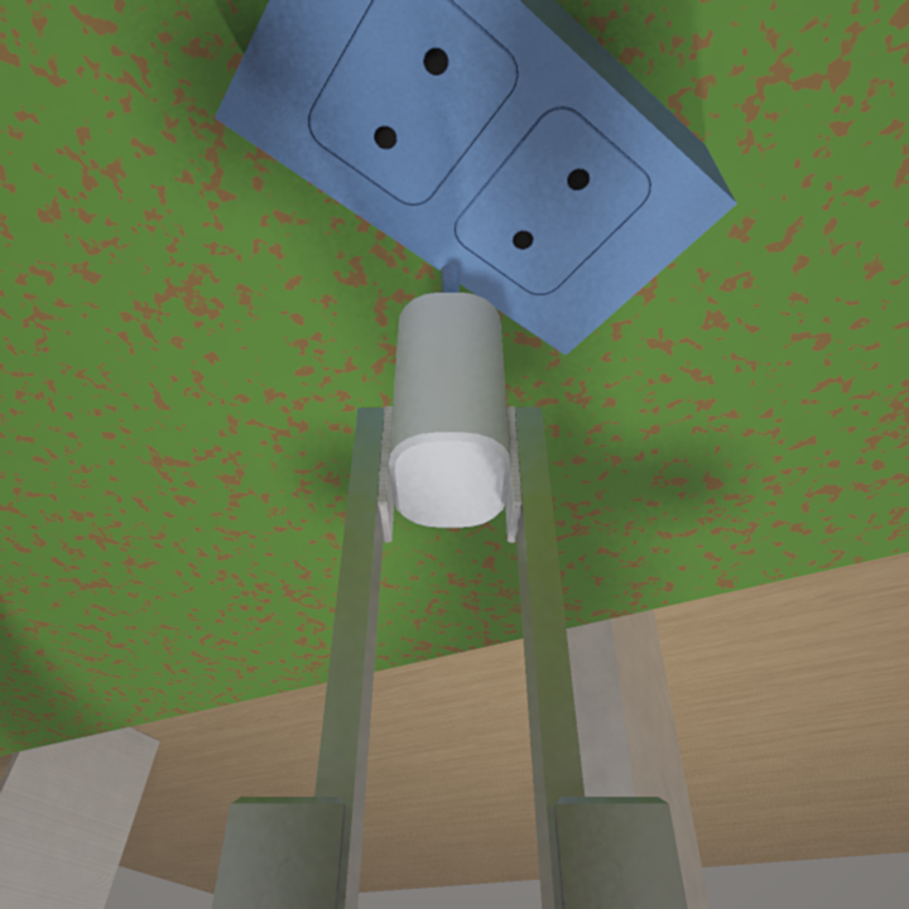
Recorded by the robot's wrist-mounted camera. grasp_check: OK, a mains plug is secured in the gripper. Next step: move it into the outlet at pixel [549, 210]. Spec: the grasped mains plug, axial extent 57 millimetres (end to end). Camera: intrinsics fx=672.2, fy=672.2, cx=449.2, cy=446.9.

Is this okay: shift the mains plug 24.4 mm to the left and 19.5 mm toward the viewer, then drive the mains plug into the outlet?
No. That move goes the wrong way. Swing the mains plug's tail end 2° to the left and 6° toward the viewer, pivoting on its tip. Twist it 36° clockwise, as seen from its tail end. Shift the mains plug 24.4 mm to the right and 19.5 mm toward the viewer. Then push it straight in.
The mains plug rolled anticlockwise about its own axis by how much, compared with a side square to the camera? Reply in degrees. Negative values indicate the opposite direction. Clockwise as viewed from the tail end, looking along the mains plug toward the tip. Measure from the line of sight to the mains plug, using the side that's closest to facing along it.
0
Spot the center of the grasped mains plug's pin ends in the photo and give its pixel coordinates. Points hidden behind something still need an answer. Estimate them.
(449,301)
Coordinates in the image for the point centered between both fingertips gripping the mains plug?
(449,427)
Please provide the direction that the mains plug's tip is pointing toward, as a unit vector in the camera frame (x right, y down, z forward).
[0.00, -0.79, 0.61]
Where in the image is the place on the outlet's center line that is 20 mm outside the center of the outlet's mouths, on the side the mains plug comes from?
(555,255)
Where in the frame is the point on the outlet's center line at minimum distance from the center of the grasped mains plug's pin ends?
(551,225)
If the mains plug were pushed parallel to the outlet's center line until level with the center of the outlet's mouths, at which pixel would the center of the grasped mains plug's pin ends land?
(450,285)
